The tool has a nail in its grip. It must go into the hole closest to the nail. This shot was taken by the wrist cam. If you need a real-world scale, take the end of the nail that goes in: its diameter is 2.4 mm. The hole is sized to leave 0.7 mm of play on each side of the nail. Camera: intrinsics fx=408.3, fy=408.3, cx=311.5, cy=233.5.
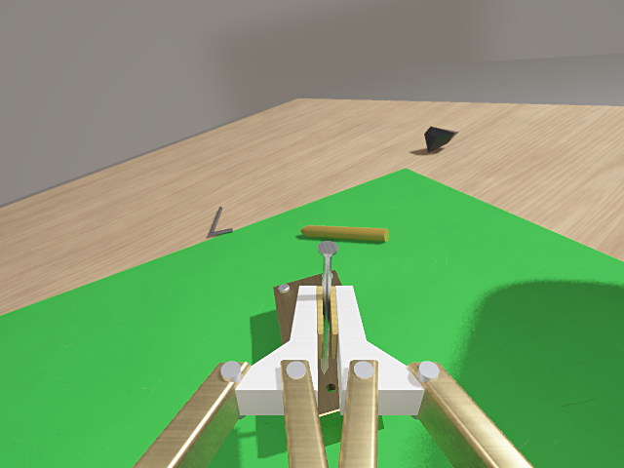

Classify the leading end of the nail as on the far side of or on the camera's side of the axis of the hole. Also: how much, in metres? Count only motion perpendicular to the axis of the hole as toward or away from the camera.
camera's side, 0.0033 m

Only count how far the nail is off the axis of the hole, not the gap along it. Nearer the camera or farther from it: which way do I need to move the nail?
Farther from it.

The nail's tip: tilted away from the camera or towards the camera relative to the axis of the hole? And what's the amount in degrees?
away, 11°

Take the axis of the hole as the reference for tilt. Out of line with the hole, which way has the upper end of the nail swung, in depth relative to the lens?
Toward the lens

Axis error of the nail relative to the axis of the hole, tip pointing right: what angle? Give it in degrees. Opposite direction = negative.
-10
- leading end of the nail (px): (324, 374)
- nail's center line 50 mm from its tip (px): (327, 264)
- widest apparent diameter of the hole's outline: 11 px
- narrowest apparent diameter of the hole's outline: 8 px
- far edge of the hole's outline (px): (329, 384)
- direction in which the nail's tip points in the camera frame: [0.00, 0.80, 0.61]
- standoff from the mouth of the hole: 0.0111 m
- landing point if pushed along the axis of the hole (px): (330, 396)
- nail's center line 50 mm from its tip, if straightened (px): (289, 251)
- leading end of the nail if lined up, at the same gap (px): (324, 366)
